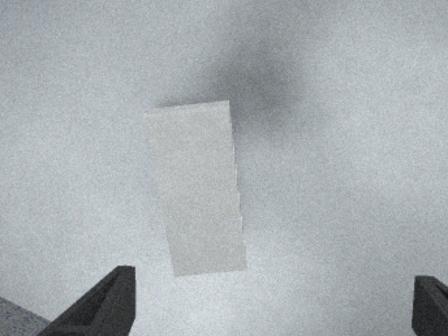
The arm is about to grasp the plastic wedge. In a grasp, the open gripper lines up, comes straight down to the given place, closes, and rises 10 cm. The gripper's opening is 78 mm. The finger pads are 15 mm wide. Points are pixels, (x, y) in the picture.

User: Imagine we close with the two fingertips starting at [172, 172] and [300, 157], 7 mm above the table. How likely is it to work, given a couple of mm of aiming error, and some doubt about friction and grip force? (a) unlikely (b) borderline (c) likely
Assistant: a
